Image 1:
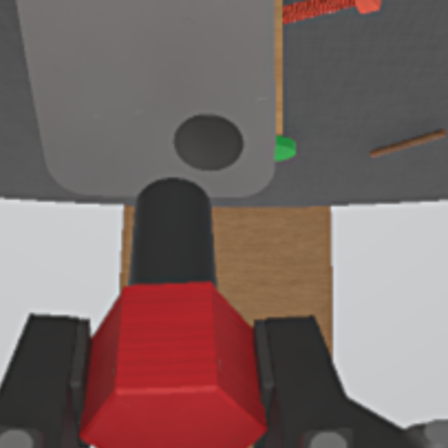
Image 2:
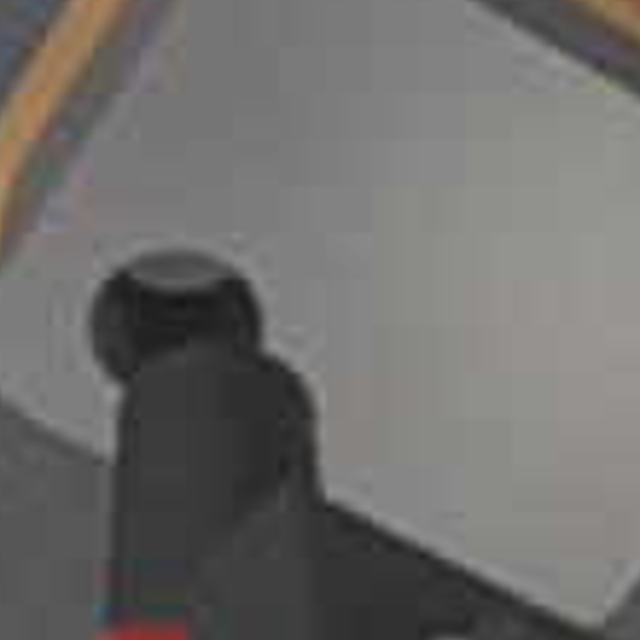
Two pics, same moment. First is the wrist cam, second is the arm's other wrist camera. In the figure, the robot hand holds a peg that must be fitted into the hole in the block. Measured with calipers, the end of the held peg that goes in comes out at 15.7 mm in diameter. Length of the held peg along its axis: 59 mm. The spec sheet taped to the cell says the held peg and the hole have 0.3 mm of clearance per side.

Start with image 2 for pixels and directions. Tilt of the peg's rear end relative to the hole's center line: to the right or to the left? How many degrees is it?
0°
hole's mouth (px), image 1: (208, 143)
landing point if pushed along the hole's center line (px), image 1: (183, 142)
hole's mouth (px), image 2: (176, 328)
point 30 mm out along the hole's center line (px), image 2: (174, 507)
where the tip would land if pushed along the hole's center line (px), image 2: (212, 282)
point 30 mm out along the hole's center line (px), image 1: (198, 229)
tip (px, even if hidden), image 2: (216, 405)
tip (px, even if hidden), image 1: (173, 203)

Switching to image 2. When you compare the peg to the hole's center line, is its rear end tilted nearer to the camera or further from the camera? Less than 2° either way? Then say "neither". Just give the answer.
further

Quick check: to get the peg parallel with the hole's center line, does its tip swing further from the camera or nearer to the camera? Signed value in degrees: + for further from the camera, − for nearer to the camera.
7
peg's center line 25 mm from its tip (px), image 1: (172, 284)

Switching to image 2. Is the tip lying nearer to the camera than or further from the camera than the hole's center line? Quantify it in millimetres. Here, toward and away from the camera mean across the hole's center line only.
4.8 mm nearer

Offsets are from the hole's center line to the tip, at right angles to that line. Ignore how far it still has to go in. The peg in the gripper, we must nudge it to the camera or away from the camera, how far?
Away from the camera, 4.8 mm.

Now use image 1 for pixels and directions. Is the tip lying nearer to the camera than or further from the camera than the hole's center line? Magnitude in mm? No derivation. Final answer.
0.6 mm further

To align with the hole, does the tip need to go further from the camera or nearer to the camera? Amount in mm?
0.6 mm nearer
